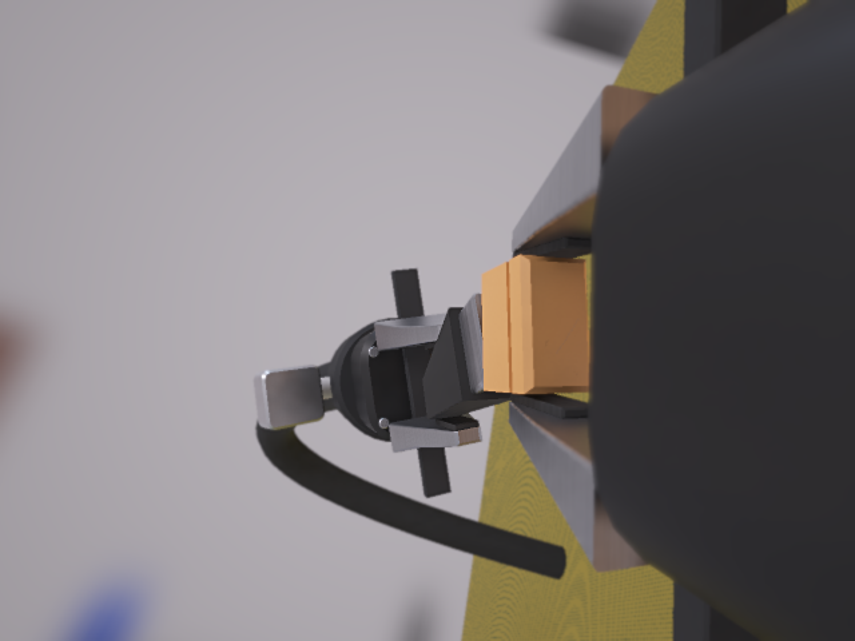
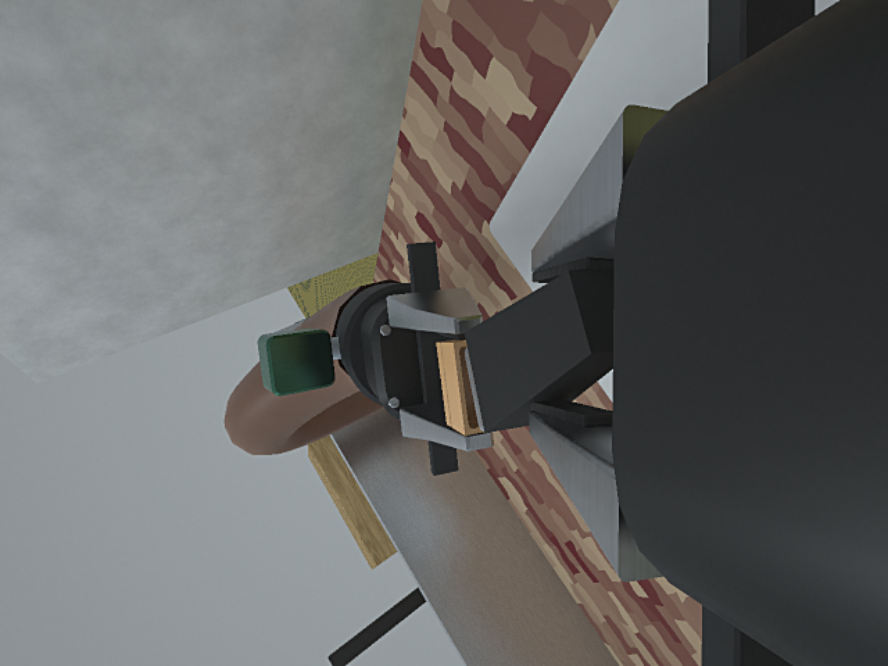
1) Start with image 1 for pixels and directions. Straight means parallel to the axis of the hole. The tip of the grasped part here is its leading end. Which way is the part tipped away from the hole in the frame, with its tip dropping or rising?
rising
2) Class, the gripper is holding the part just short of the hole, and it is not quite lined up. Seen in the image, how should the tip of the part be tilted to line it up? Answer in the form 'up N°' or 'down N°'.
down 18°
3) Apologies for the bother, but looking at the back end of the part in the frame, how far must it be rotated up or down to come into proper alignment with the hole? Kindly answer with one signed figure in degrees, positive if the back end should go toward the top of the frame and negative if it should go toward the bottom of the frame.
+18°
